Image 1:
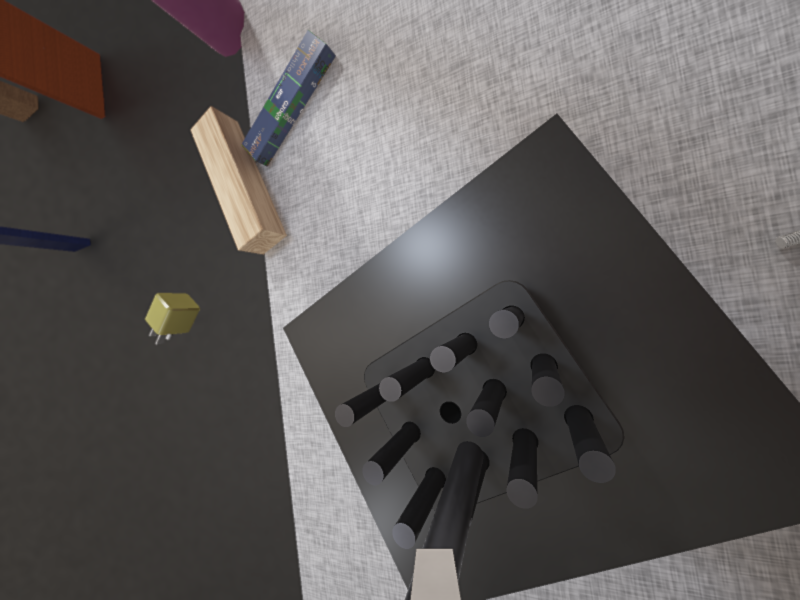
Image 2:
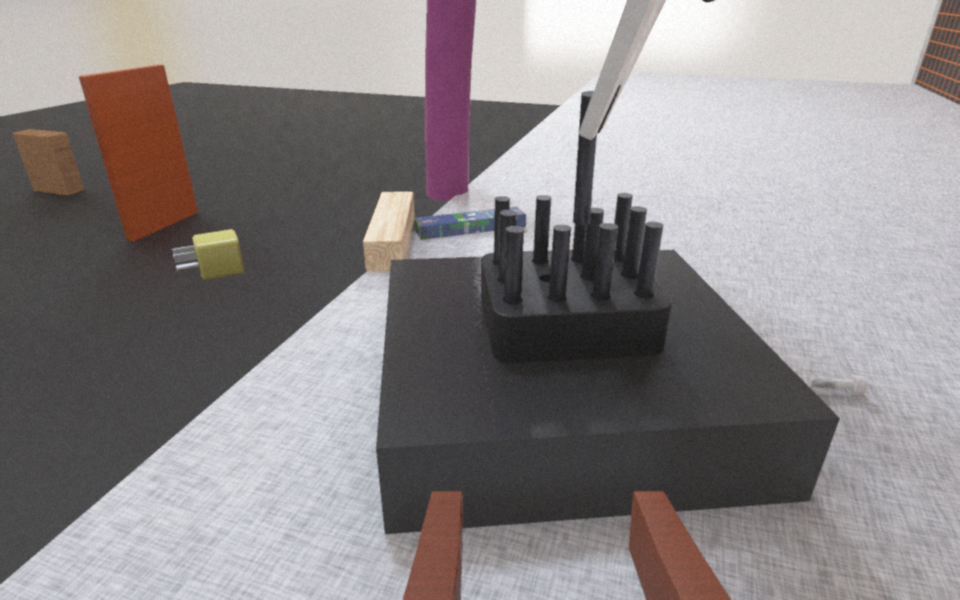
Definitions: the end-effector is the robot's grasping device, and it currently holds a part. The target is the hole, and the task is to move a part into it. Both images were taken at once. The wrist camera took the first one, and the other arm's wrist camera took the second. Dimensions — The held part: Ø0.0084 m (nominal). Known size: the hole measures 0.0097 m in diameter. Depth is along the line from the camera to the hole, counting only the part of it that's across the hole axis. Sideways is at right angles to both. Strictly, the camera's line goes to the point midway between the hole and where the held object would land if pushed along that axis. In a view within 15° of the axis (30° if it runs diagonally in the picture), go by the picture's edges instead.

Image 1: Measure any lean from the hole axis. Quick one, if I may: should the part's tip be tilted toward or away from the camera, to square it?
Away
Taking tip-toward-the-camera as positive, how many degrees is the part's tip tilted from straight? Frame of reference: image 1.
6 degrees
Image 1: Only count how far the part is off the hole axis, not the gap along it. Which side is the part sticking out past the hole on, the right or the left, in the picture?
right
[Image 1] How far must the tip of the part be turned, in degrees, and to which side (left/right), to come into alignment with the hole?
5 degrees, right
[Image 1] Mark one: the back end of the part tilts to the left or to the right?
right
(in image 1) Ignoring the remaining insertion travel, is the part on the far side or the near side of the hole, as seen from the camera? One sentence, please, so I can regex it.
It is on the near side.
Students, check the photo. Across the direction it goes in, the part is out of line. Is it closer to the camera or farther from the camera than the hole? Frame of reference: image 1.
Closer
